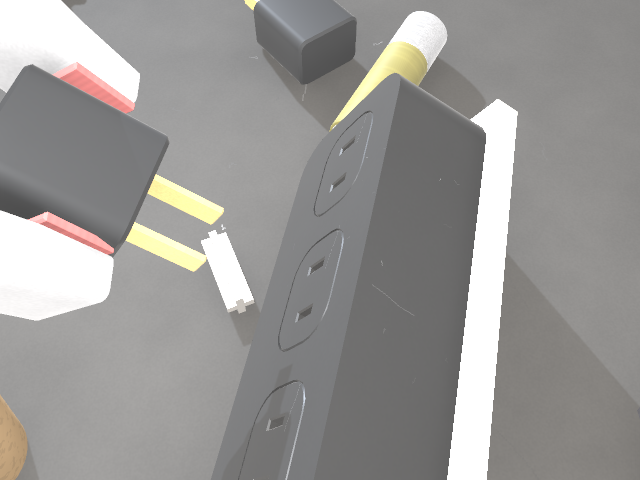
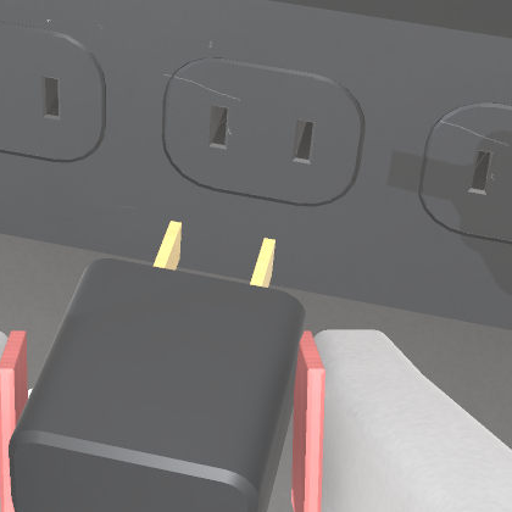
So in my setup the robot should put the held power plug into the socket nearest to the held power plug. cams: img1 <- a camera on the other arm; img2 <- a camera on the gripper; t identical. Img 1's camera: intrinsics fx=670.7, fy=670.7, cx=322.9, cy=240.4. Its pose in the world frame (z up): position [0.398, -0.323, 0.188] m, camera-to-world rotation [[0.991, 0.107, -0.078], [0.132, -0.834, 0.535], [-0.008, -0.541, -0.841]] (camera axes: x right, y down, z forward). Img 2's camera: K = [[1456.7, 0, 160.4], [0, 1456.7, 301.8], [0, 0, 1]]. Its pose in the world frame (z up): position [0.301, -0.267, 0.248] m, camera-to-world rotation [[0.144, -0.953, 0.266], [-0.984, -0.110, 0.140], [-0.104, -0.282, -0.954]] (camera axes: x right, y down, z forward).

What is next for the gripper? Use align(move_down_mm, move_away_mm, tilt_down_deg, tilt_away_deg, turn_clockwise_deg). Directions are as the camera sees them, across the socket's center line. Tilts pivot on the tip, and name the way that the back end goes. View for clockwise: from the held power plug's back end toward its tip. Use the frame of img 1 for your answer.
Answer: align(0.1, -0.1, 0, 0, 0)
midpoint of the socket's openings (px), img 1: [310, 289]
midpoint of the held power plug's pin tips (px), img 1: [210, 240]
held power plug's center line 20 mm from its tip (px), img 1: [125, 199]
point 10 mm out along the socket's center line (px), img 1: [273, 271]
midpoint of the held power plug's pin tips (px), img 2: [222, 246]
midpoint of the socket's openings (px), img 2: [261, 134]
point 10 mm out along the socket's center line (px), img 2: [247, 175]
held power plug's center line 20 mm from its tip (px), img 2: [187, 347]
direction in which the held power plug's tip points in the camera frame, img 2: [0.24, -0.65, 0.72]
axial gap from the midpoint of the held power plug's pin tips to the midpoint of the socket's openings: 0.0262 m
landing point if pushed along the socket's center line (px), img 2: [260, 134]
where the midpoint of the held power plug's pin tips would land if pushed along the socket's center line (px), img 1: [310, 288]
